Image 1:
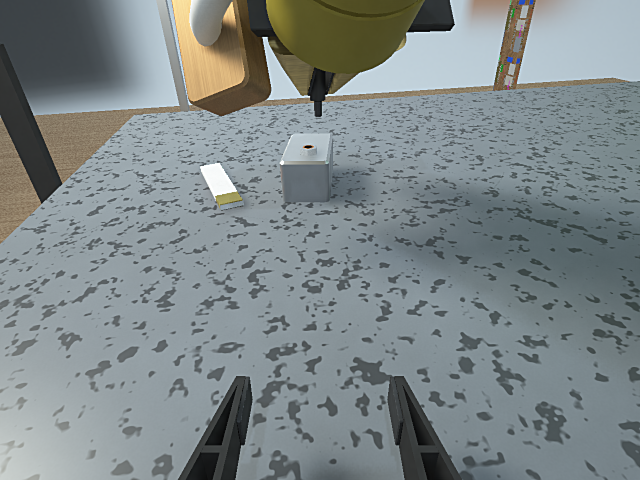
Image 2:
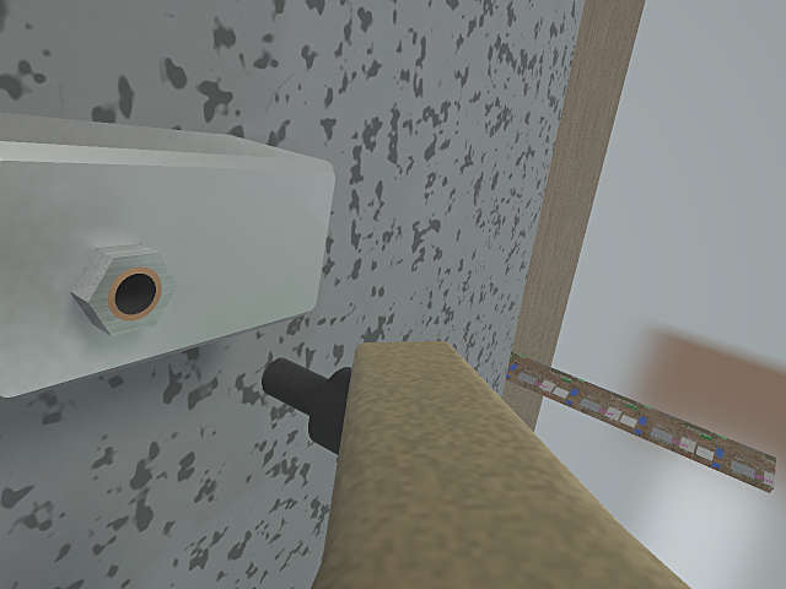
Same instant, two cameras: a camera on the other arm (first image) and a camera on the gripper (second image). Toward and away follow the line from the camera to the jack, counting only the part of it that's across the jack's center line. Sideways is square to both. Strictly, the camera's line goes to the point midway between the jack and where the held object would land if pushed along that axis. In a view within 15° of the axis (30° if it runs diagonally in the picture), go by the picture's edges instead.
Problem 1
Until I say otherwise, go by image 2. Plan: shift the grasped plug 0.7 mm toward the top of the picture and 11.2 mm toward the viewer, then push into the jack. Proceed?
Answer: No. Tilt the grasped plug's back end 2.9 deg toward the viewer, pivoting on its leading end. Then make that move, and push it straight in.

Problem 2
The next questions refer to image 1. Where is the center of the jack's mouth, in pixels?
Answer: (308, 146)

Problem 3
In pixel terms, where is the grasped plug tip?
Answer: (318, 116)

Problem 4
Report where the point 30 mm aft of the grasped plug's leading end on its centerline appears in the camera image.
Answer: (317, 69)

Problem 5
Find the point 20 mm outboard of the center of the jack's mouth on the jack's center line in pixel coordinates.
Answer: (306, 118)

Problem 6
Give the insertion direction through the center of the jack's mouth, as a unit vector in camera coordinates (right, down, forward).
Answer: [0.03, 0.84, 0.53]

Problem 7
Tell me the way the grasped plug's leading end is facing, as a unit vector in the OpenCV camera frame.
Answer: [0.02, 0.88, 0.48]

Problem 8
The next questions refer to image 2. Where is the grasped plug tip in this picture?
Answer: (271, 373)

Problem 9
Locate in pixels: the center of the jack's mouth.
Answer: (135, 294)

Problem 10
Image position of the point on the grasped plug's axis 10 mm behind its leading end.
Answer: (327, 401)

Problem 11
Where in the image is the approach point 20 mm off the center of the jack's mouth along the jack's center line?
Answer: (233, 346)

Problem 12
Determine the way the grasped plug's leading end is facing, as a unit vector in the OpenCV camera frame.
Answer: [-0.85, -0.31, 0.42]

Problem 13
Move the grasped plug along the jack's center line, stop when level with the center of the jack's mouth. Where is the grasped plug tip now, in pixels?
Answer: (185, 326)

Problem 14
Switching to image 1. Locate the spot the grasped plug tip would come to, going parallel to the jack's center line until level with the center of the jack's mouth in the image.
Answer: (319, 142)

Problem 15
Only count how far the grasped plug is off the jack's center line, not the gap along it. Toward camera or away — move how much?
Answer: 8.0 mm toward the camera.

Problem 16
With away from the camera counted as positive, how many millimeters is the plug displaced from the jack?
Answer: 8.0 mm

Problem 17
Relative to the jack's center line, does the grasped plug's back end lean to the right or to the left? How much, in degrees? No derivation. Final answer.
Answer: right, 0.5 deg
